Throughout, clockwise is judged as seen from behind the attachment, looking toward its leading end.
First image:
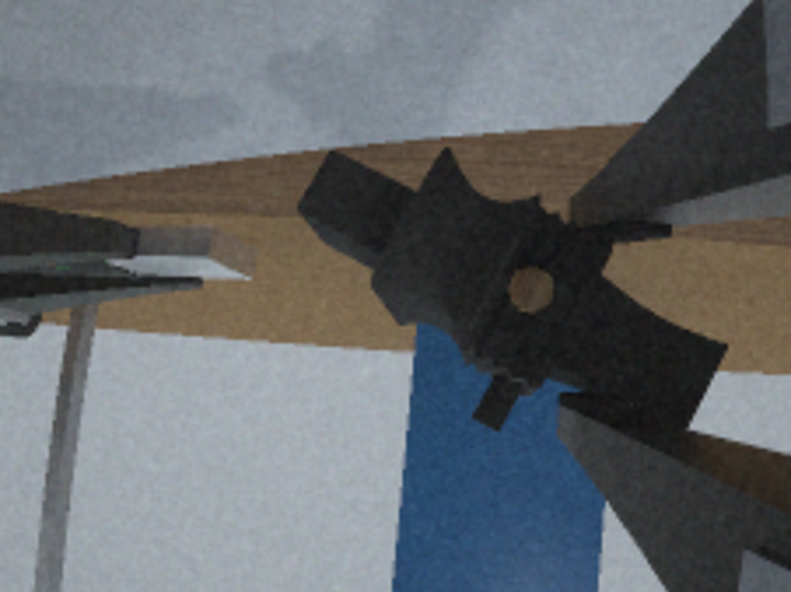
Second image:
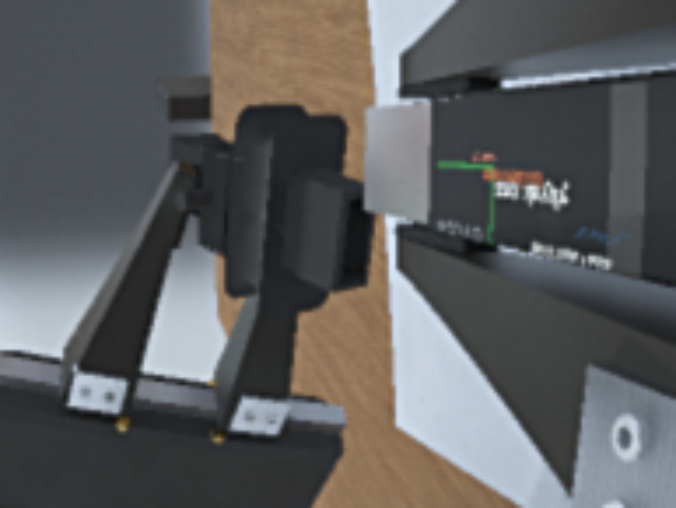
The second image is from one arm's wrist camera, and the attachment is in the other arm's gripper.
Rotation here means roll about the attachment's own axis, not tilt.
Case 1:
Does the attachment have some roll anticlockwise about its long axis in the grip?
no

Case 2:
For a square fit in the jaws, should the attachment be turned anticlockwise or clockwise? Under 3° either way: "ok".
anticlockwise

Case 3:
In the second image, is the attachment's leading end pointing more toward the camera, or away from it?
toward
